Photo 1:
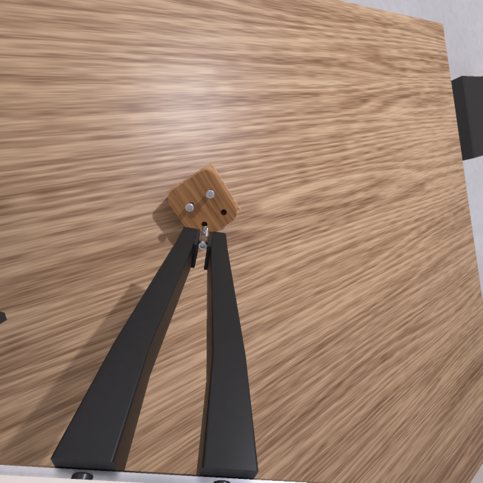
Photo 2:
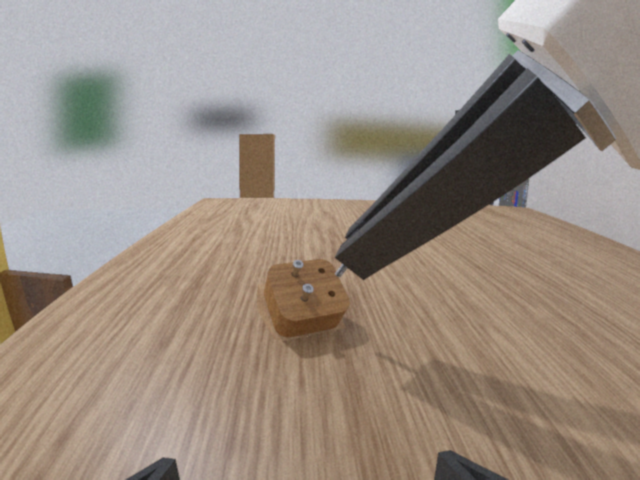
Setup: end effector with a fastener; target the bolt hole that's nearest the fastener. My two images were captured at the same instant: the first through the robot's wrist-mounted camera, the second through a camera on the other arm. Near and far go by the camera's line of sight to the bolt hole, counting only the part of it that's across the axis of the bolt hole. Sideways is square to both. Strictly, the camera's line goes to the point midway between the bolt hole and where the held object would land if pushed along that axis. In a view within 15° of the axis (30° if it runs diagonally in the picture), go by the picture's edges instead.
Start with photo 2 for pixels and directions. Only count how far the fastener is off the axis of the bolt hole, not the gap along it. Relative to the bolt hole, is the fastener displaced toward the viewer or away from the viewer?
Away from the viewer
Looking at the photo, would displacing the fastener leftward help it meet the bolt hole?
No
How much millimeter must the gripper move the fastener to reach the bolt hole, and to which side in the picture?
1.4 mm to the right
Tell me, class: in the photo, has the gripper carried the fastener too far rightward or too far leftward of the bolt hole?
It has carried it too far leftward.
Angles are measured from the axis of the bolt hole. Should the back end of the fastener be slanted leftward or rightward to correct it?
It should be slanted leftward.
